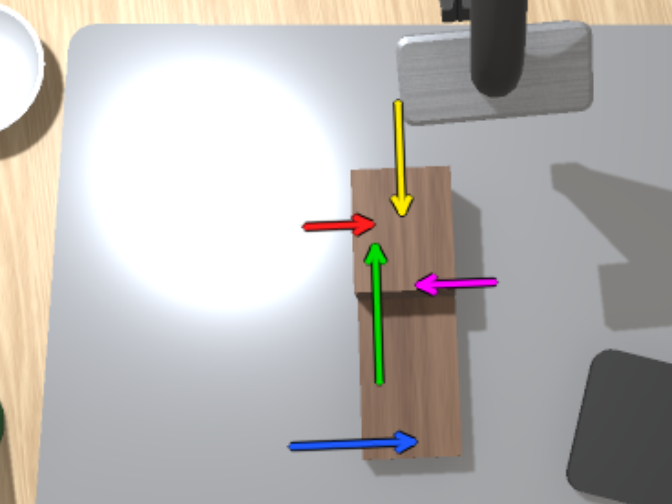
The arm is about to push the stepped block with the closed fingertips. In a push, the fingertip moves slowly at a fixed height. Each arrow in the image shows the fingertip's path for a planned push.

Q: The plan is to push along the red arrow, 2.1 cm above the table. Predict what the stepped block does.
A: It slides, and turns clockwise by about 10° (seen from above).

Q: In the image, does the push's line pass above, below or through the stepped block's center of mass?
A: Above it

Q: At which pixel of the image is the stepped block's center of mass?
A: (406, 287)

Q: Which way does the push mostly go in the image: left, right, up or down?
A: right

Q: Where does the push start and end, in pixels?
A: From (306, 226) to (370, 224)
